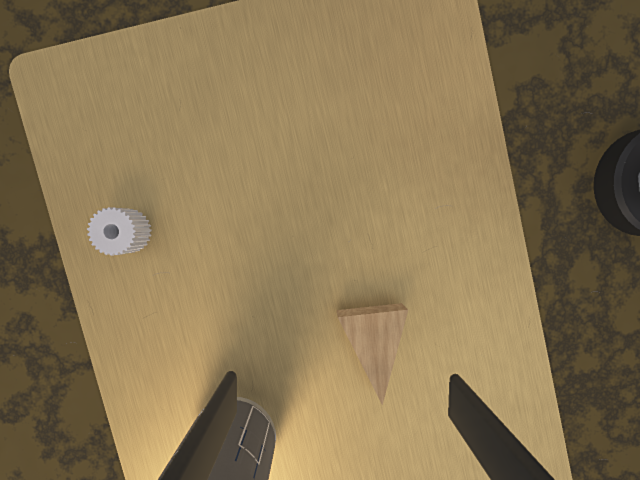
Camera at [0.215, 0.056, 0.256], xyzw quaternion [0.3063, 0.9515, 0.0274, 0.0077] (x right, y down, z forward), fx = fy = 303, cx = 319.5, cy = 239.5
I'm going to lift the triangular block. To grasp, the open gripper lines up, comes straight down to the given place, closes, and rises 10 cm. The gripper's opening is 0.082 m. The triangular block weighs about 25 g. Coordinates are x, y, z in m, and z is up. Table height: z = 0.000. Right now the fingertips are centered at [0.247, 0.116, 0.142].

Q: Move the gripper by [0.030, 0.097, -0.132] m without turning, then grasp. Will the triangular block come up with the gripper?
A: No
